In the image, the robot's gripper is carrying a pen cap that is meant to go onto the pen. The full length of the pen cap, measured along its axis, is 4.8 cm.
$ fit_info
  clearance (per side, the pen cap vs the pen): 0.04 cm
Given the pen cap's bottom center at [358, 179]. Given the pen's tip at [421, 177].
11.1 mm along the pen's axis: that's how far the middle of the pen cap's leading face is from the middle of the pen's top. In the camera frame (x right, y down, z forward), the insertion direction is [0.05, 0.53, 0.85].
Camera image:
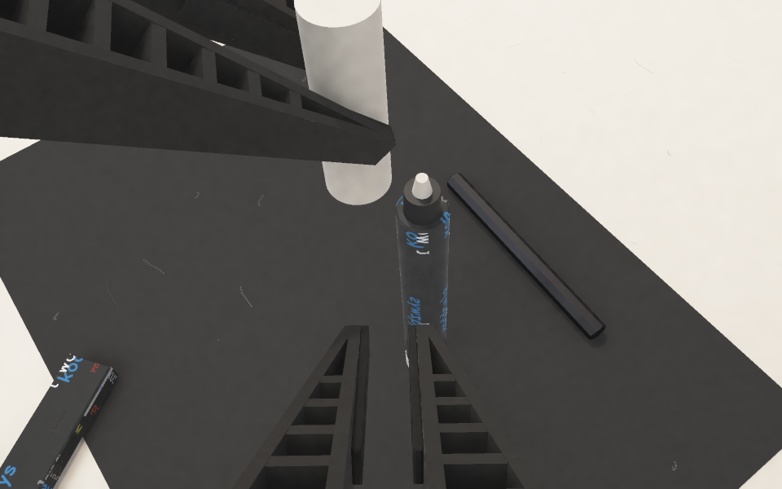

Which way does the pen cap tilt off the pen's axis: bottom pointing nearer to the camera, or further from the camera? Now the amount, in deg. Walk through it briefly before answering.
If it were straight, the pen cap would be seen about 37° from end-on
It's seen about 40° from end-on
Its upper end leans 40 - 37 = 3° further from the camera, so its bottom points nearer to the camera
Final answer: Nearer, 3°
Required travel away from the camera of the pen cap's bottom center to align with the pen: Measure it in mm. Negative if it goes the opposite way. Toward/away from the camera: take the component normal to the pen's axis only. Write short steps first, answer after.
Bottom at [358, 179], pen at [421, 177]
Gap along the axis ≈ 11.1 mm
Pushed straight on, it lands at [362, 208]
Its miss has a component of 25.7 px nearer to the camera
Scale that way ≈ 3.44 px/mm
Offset = 25.7 / 3.44 = 7.5 mm
Final answer: 7.5
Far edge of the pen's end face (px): [421, 172]
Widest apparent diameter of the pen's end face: 13 px
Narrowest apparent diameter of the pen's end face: 10 px
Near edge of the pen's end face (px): [422, 182]
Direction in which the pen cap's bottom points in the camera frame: [0.04, 0.56, 0.83]
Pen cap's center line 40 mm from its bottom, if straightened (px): [339, 40]
